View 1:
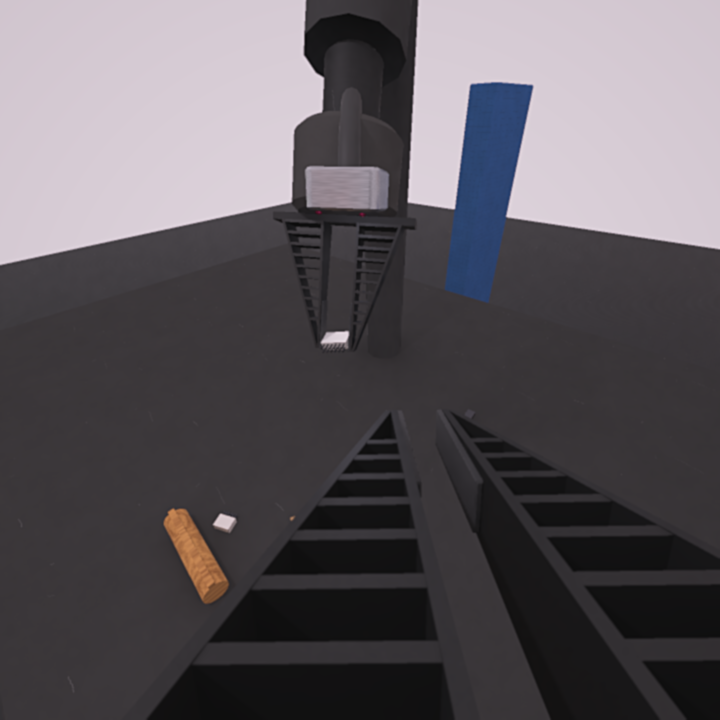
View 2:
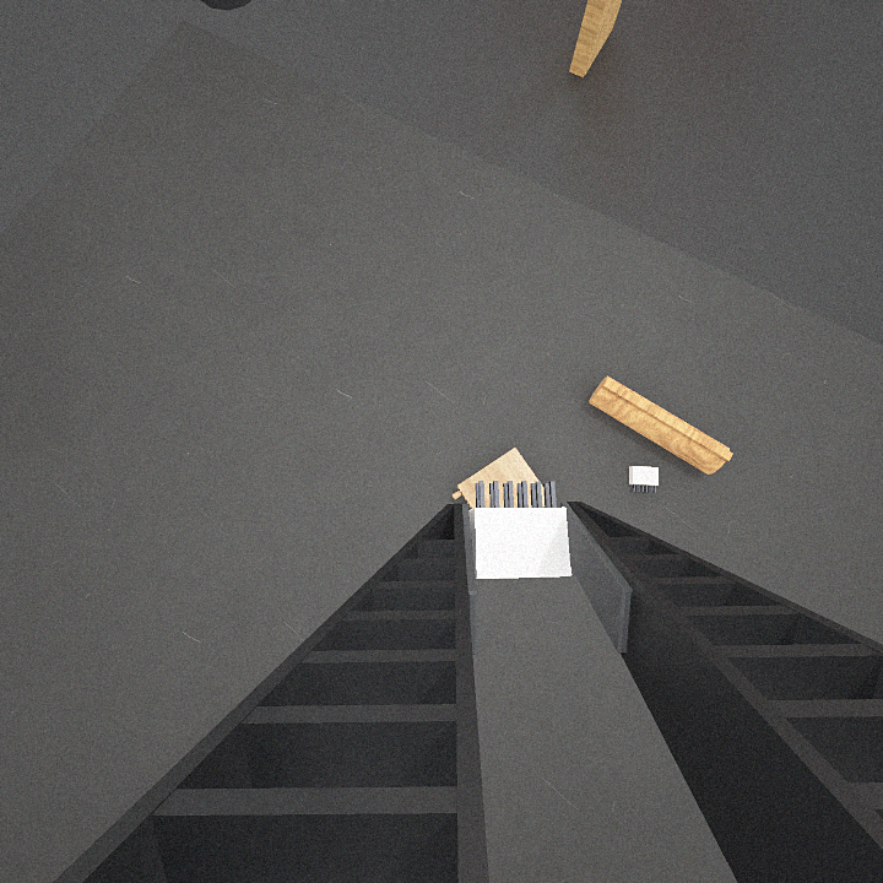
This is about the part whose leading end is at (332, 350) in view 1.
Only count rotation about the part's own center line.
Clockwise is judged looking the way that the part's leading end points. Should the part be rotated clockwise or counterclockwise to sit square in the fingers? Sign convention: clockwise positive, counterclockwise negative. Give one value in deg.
-10
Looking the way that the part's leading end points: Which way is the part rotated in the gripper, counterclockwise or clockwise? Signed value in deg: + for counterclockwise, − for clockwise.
-10
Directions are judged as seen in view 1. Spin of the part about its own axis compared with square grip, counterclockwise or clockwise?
Counterclockwise
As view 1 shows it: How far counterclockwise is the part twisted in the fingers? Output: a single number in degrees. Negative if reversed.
10
